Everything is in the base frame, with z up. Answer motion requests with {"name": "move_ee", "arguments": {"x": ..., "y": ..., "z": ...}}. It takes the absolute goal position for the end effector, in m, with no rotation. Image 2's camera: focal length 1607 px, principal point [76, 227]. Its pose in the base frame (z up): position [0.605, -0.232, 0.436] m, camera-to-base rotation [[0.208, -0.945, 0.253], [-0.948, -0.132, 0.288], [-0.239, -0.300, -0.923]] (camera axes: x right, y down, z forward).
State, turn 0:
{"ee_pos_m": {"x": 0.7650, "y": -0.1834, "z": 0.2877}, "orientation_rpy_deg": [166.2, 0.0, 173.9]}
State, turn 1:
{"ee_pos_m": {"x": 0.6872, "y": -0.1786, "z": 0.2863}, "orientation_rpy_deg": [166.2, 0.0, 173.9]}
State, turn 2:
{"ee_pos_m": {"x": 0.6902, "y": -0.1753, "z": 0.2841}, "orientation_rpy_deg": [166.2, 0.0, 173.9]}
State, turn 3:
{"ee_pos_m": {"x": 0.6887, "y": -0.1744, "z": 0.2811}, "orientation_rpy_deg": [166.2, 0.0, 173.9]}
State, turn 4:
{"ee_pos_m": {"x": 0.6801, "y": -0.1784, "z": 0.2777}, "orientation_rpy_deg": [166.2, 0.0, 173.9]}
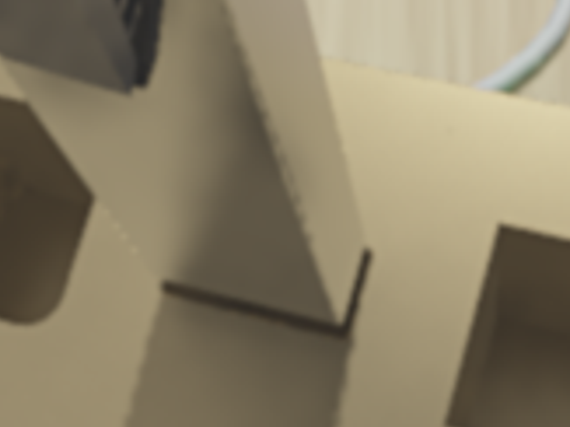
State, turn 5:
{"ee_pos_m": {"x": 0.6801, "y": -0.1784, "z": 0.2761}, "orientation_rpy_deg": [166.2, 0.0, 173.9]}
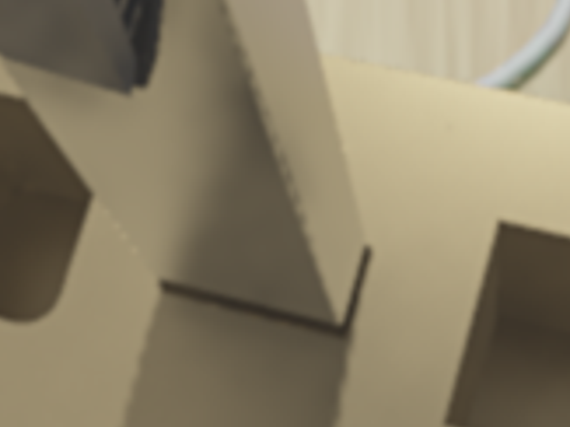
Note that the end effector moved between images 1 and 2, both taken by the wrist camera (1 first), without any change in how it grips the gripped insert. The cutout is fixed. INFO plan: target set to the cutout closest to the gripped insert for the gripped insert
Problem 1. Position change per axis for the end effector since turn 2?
{"x": -0.0101, "y": -0.0031, "z": -0.0080}
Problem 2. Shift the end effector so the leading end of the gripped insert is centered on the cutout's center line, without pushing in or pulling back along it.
{"name": "move_ee", "arguments": {"x": 0.6801, "y": -0.1784, "z": 0.2761}}
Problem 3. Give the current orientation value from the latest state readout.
[166.2, 0.0, 173.9]
